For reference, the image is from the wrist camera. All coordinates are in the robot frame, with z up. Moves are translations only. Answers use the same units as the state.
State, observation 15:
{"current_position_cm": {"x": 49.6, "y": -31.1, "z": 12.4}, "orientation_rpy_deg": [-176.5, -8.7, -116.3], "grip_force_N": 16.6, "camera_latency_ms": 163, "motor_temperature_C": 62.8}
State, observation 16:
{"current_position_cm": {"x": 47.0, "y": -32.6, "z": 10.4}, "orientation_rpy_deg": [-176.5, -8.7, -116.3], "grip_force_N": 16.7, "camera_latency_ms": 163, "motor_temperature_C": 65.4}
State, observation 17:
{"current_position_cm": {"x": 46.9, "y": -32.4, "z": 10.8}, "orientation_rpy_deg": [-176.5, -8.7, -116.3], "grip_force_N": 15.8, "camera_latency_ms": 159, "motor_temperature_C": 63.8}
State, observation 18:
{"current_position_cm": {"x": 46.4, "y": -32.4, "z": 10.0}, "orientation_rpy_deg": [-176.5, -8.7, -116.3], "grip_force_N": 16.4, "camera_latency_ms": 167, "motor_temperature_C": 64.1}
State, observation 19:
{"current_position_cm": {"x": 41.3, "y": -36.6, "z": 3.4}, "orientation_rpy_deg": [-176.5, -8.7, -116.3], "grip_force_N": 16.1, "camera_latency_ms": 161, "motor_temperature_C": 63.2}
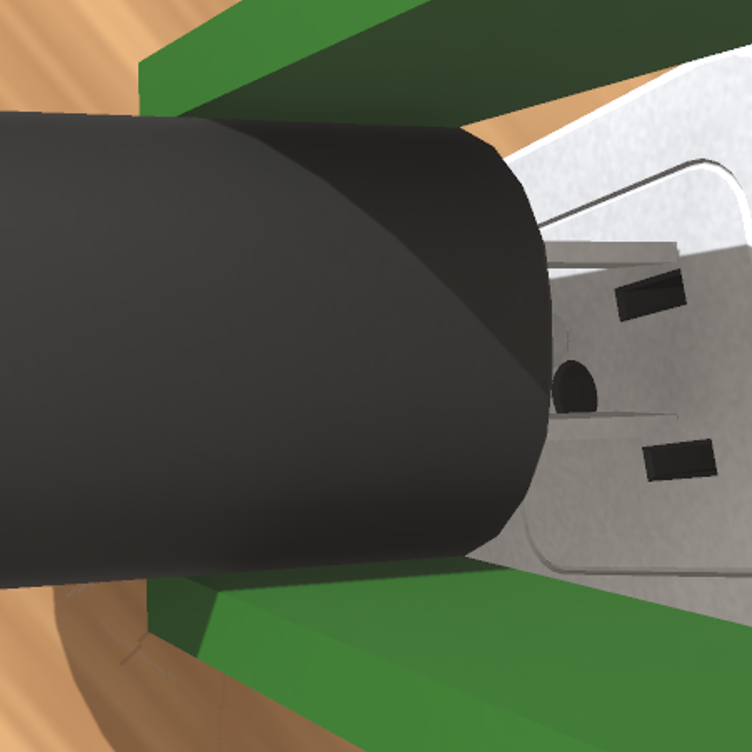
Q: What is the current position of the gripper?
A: {"x": 41.3, "y": -36.6, "z": 3.4}
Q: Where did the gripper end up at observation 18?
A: {"x": 46.4, "y": -32.4, "z": 10.0}
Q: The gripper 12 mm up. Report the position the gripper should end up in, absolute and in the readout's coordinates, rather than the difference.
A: {"x": 41.3, "y": -36.6, "z": 4.6}
